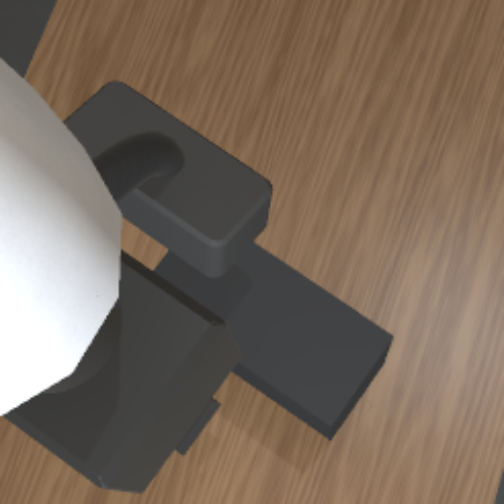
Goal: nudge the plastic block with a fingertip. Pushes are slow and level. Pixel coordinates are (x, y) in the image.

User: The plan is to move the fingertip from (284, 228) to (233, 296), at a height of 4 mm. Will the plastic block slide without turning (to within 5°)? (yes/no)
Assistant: no
